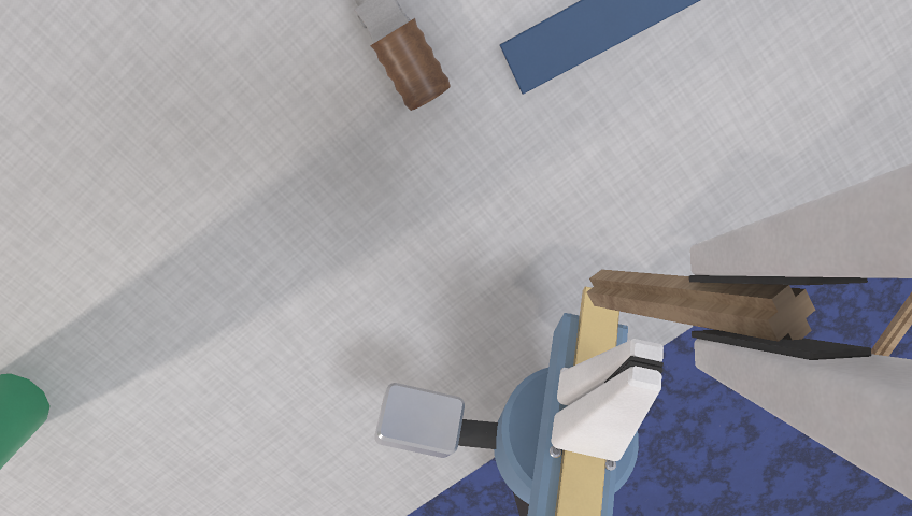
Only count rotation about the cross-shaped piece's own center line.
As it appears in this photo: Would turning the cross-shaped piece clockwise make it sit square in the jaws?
Yes

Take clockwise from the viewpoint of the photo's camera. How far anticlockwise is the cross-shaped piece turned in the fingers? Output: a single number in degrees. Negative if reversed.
+31
